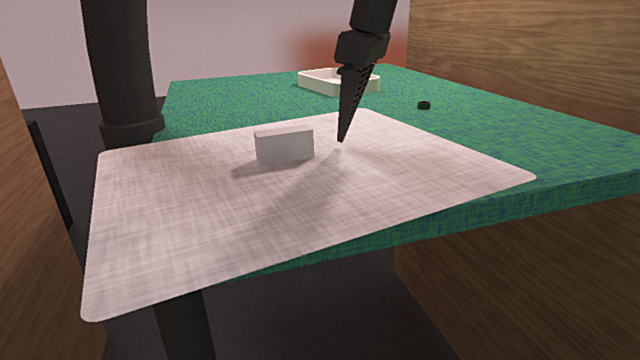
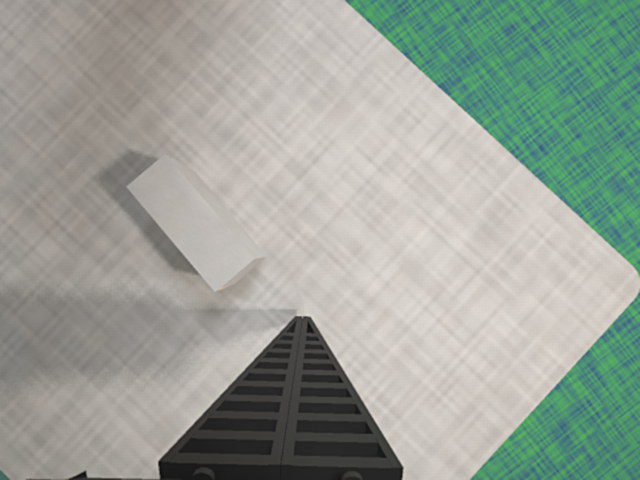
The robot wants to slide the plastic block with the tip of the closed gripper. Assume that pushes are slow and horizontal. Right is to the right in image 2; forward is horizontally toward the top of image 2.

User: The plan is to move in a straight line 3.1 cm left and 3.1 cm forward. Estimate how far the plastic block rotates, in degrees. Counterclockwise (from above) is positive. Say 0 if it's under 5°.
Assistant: 0
